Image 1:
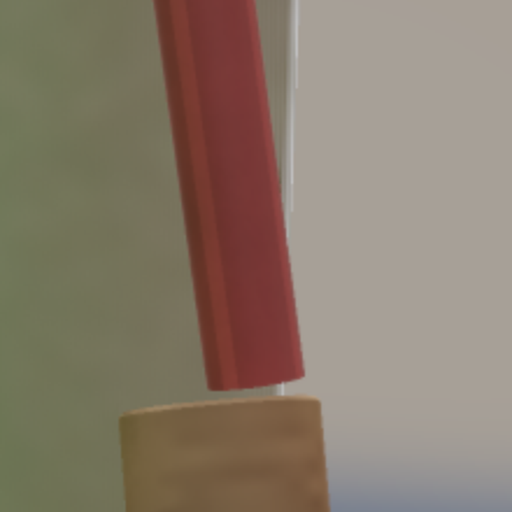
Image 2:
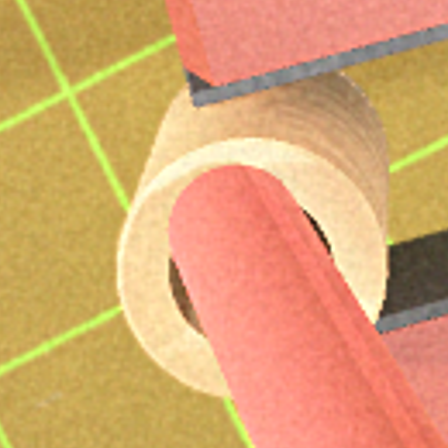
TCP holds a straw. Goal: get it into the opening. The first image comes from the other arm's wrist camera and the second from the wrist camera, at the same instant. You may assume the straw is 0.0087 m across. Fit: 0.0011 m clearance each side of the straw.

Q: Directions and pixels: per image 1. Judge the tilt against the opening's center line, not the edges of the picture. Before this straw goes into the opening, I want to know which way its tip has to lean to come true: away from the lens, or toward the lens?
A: Toward the lens
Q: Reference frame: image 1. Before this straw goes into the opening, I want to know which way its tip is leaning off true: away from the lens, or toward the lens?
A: Away from the lens
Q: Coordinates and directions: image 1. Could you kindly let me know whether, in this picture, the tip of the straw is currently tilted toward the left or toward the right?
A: The tip is tilted toward the right.
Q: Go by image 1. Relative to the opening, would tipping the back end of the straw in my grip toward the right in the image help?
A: Yes
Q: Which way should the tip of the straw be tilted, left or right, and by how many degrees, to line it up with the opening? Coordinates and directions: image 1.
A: Left, 3 degrees
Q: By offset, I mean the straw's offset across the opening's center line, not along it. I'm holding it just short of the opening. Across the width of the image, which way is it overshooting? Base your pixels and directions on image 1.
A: To the right.
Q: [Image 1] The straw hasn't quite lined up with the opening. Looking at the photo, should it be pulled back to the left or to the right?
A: It should be pulled back to the left.
